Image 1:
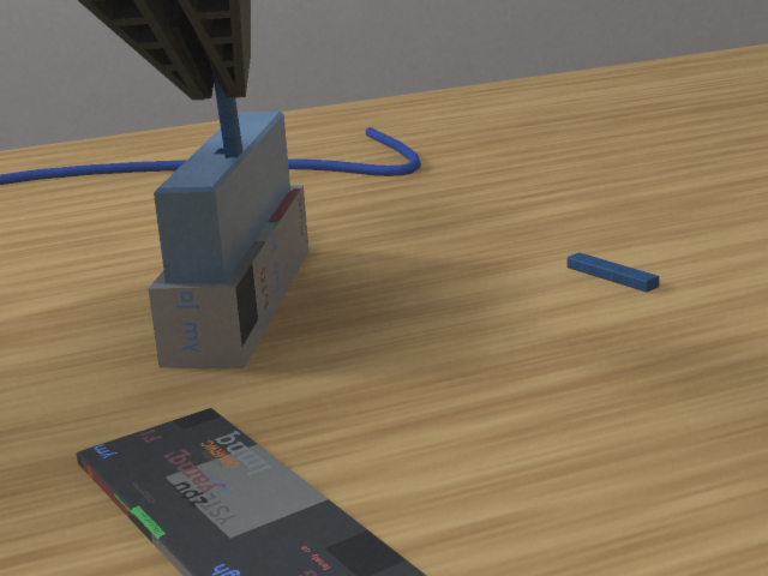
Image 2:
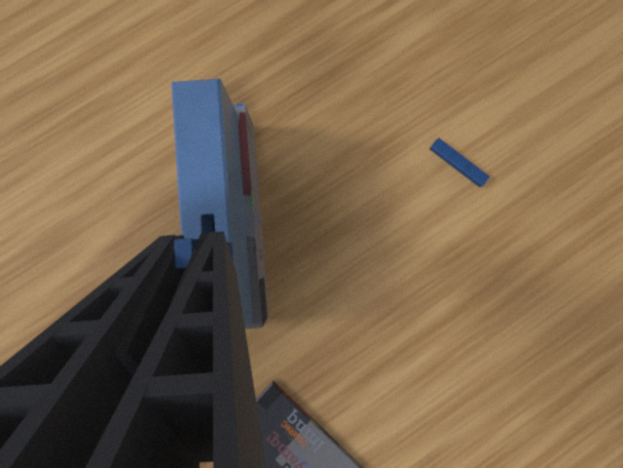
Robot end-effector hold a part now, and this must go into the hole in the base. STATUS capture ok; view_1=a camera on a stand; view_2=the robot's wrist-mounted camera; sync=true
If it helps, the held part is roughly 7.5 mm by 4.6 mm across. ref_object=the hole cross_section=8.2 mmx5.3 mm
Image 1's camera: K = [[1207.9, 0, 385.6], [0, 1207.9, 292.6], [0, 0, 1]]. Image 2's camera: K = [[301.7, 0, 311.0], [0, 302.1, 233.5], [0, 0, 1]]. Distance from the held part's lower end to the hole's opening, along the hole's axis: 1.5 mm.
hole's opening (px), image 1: x=223, y=150
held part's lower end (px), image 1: x=234, y=155
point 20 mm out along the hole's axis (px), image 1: x=217, y=93
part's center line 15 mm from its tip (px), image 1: x=227, y=110
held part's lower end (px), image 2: x=226, y=252
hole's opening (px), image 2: x=208, y=224
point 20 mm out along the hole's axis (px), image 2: x=188, y=218
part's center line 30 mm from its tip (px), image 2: x=195, y=253
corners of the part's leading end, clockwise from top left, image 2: x=220, y=242, x=232, y=242, x=233, y=261, x=221, y=262
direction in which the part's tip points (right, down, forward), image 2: [0.01, 0.05, 1.00]
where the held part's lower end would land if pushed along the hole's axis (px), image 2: x=227, y=252
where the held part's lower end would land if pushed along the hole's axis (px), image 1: x=234, y=159
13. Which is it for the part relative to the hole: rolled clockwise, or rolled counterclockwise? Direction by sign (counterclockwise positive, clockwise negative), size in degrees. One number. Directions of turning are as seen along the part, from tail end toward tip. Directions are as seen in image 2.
-1
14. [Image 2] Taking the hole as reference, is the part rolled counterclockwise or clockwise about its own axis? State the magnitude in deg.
clockwise, 1°
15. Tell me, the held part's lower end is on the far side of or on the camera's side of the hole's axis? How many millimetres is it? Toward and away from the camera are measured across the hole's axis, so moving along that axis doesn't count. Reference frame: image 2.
camera's side, 9.3 mm
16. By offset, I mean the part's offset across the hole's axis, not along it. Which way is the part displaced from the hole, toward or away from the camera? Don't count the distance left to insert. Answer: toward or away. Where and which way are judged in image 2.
toward
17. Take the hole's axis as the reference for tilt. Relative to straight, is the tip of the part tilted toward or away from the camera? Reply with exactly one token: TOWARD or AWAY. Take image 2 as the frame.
TOWARD
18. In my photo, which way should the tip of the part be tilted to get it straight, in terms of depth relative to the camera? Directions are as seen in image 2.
Away from the camera
